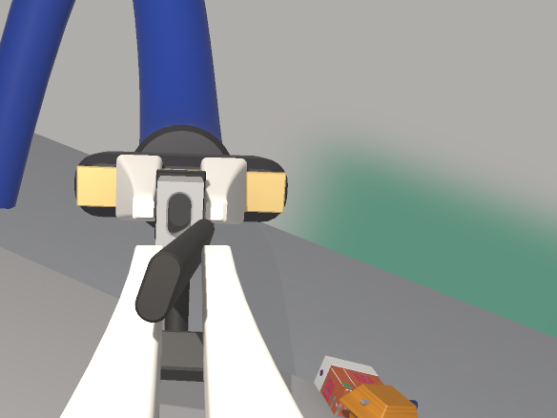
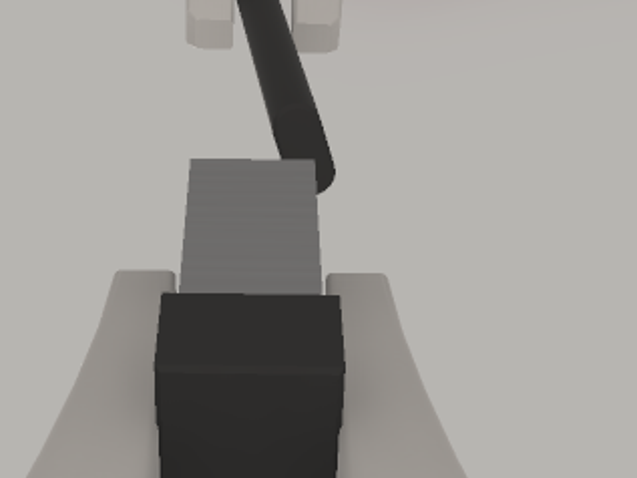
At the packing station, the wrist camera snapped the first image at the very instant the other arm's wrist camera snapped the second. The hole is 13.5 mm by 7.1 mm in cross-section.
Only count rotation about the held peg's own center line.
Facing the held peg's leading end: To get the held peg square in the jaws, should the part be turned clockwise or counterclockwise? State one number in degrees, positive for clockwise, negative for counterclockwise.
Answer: 20
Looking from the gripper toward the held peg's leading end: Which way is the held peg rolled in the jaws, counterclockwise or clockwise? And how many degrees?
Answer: Clockwise, 20°
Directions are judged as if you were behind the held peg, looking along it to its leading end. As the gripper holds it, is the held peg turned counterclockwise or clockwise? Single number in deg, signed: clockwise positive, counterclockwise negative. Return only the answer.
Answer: 20
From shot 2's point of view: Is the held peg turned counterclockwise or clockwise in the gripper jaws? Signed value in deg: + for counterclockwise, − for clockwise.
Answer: 20
